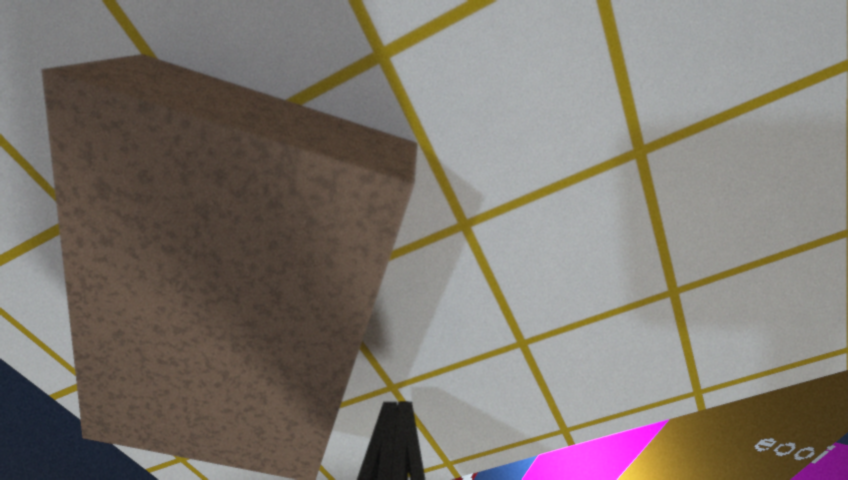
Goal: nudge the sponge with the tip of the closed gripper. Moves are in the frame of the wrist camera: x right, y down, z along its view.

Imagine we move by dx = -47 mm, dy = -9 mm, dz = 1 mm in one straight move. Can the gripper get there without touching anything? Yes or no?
No

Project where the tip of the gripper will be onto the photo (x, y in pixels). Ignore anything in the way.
(234, 383)

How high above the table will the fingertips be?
7 mm
